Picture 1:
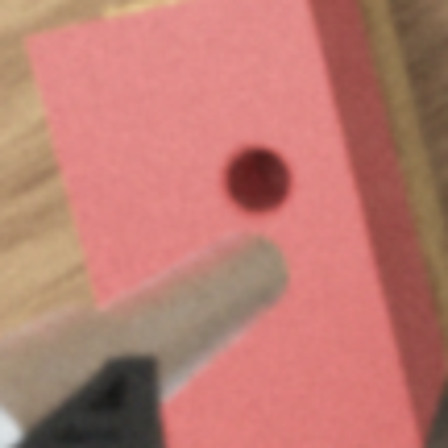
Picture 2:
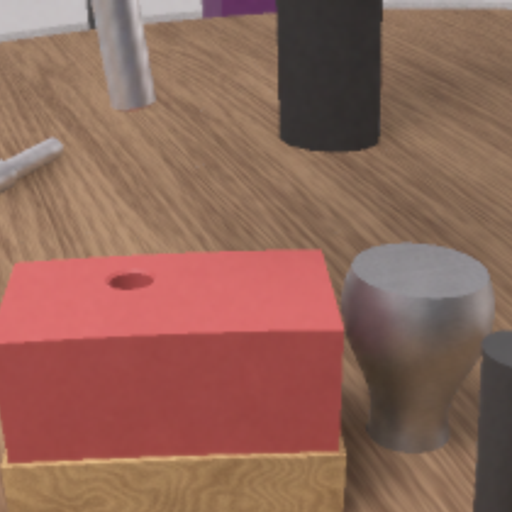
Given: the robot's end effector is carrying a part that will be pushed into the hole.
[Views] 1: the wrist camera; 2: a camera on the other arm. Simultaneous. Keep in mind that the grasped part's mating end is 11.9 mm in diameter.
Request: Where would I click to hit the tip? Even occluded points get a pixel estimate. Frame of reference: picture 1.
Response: (249, 272)
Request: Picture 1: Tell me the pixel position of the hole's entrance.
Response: (256, 181)
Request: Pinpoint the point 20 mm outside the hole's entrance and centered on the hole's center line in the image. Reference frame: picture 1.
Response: (218, 213)
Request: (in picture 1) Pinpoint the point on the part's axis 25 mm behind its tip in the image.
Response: (173, 325)
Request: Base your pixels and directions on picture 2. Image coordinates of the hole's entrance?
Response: (130, 279)
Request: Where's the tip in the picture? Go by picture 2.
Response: (134, 106)
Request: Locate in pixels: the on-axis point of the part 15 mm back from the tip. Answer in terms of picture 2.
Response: (124, 54)
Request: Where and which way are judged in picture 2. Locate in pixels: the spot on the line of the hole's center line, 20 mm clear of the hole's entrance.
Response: (125, 211)
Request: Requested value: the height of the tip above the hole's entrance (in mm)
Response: 46.0
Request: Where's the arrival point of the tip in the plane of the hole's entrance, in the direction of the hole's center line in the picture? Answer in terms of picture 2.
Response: (145, 260)
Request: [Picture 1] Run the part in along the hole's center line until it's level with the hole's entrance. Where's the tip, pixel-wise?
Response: (331, 186)
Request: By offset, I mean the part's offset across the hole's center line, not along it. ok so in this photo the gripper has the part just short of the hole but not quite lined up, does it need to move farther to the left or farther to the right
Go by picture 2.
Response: farther to the left
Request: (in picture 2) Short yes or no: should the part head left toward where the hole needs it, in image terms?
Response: Yes
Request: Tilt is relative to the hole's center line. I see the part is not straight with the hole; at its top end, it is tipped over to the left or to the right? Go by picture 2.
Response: It is tipped to the left.
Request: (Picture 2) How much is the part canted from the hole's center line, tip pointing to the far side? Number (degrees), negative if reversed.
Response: 0.4
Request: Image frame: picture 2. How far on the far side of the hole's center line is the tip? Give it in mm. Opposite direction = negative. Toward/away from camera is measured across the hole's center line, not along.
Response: 12.6
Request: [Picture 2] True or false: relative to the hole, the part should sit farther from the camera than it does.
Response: False
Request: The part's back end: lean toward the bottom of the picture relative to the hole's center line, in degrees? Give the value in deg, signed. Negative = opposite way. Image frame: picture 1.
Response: -5.1
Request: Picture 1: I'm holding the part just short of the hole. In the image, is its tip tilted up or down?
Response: Down
